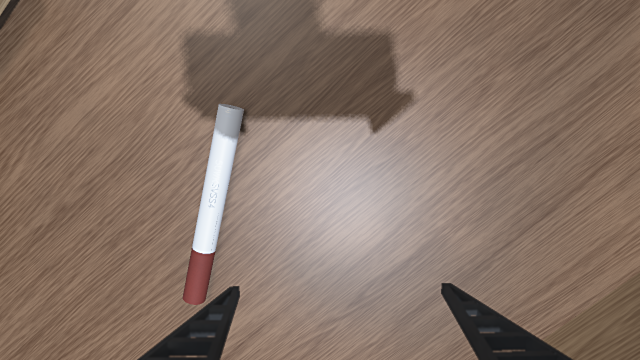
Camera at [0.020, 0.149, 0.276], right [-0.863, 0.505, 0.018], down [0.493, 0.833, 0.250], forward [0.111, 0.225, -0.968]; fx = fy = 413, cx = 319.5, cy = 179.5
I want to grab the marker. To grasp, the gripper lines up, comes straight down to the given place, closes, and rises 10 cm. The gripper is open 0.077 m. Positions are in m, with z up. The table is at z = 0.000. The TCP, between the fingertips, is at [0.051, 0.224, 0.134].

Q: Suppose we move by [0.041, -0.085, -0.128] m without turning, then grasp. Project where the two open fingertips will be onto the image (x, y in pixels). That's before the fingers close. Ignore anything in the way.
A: [146, 117] and [266, 116]

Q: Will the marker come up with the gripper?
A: Yes

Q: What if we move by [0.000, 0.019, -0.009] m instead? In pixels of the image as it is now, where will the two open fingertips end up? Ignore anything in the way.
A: [268, 315] and [454, 312]

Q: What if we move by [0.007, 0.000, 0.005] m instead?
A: [220, 307] and [427, 303]
